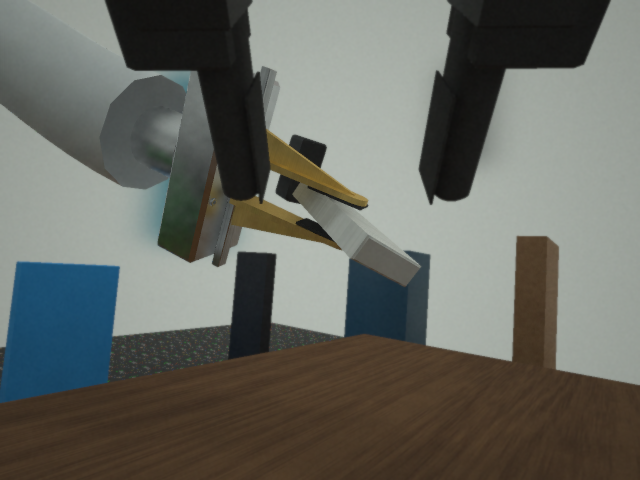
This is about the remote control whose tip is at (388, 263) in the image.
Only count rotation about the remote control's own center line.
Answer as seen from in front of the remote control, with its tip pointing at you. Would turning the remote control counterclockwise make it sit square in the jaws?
yes
